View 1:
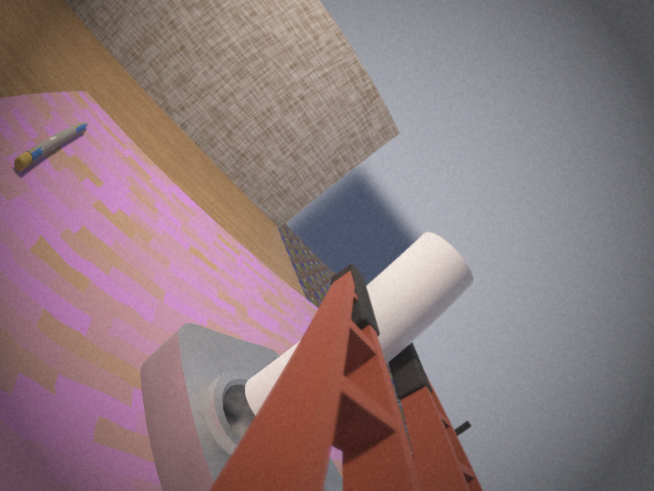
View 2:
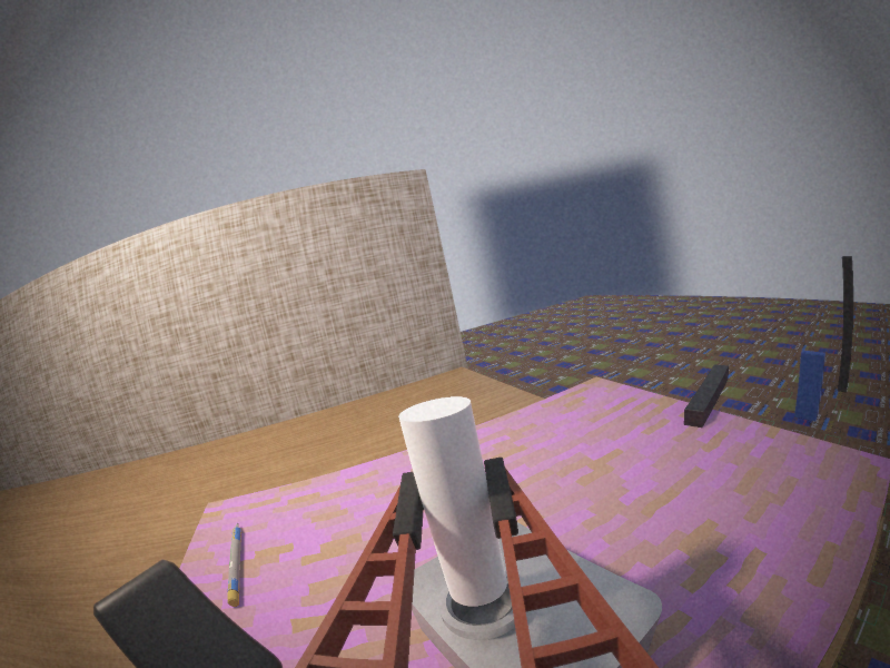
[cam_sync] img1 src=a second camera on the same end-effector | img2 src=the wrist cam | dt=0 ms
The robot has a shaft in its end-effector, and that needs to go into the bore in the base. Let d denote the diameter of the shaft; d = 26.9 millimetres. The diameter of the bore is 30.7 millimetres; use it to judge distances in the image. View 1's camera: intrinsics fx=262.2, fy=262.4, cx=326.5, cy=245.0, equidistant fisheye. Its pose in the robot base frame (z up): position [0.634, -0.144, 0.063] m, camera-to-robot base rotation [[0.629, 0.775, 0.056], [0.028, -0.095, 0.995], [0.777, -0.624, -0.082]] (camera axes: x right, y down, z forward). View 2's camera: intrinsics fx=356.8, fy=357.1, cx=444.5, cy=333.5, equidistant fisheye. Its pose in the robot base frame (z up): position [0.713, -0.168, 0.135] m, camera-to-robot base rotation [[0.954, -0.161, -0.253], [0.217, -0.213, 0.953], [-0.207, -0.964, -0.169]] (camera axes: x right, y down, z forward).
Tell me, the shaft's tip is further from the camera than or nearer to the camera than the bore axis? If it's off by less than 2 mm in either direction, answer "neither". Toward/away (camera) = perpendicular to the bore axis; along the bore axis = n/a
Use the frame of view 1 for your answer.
neither
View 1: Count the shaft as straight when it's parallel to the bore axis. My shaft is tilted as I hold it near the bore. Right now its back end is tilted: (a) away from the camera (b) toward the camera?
a
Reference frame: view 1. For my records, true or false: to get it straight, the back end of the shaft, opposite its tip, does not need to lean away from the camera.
True
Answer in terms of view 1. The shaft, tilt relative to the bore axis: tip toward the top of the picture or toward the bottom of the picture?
down
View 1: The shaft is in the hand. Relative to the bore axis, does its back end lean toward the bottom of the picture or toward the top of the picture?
up
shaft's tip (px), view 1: (269, 404)
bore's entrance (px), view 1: (254, 413)
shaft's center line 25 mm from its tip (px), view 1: (316, 372)
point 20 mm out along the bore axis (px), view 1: (289, 394)
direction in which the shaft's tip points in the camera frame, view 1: [-0.76, 0.65, -0.01]
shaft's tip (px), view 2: (478, 585)
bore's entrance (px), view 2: (481, 597)
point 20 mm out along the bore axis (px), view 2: (474, 572)
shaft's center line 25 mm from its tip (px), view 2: (468, 547)
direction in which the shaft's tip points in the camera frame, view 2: [0.21, 0.98, 0.07]
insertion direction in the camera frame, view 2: [0.21, 0.96, 0.17]
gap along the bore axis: 9.5 mm
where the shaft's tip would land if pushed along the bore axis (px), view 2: (481, 597)
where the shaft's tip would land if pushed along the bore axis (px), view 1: (254, 413)
